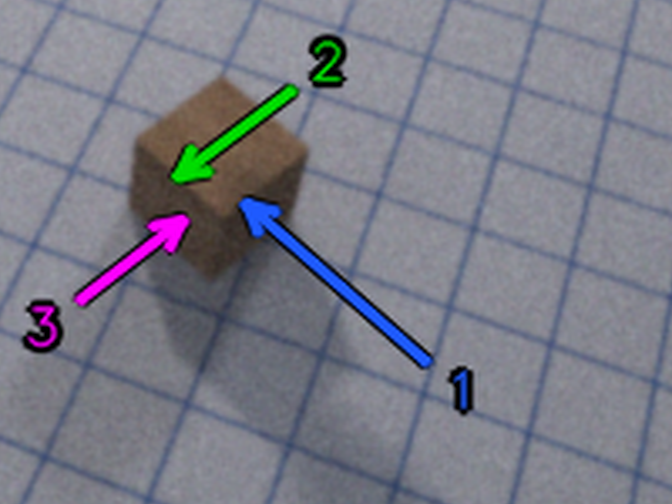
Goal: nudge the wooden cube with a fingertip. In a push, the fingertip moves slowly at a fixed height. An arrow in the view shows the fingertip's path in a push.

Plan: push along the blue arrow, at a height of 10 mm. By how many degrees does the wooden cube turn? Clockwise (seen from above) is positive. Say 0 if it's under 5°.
0
